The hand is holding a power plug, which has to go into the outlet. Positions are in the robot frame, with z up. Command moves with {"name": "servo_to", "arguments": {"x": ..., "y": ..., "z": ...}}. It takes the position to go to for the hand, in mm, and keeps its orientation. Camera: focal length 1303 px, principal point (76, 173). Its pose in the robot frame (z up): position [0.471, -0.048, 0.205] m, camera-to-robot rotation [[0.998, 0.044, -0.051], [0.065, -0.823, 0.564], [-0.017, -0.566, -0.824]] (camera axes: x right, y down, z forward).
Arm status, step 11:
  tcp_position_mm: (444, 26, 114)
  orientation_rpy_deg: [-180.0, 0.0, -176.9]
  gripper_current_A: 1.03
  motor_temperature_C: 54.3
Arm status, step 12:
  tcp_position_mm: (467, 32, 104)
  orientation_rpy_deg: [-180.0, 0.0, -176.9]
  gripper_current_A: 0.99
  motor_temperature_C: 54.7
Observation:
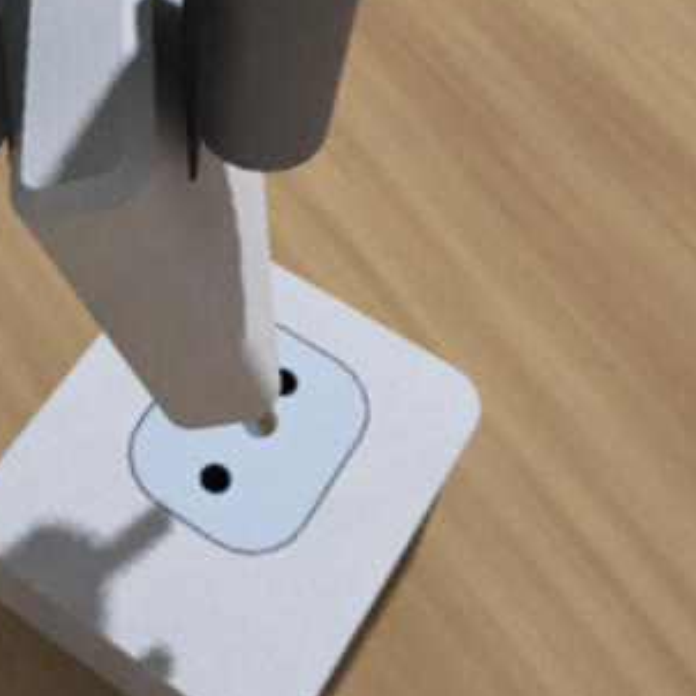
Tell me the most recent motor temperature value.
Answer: 54.7 C
